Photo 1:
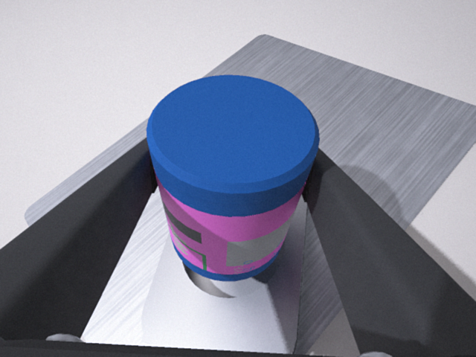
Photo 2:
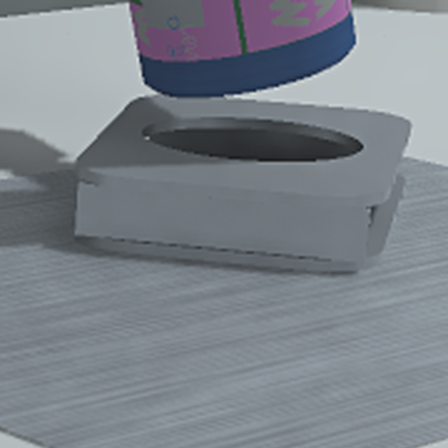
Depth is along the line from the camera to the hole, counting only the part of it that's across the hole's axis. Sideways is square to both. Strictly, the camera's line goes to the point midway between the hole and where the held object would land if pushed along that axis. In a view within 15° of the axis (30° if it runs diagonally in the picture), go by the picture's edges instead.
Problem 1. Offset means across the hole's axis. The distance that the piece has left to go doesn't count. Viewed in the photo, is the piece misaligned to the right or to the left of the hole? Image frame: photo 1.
Right
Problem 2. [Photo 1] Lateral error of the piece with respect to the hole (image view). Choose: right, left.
Right
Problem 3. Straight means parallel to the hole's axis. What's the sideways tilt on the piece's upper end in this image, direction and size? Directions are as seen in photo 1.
Right, 14.6°
